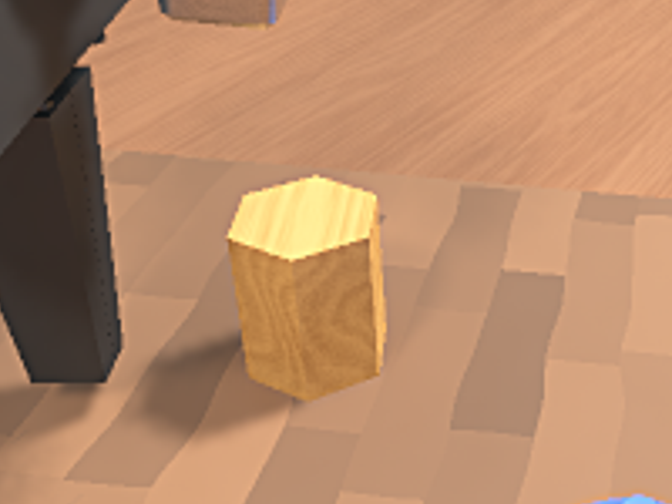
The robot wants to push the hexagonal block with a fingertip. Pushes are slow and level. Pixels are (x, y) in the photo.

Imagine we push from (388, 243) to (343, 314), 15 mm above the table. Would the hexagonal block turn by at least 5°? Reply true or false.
true
